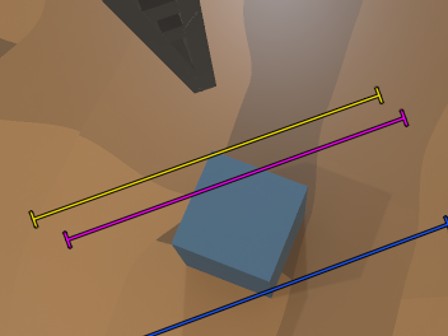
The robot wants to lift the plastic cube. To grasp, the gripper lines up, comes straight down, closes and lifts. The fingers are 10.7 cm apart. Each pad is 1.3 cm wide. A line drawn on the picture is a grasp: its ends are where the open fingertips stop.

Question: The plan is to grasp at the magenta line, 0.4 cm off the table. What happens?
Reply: It slips out as the fingers close.
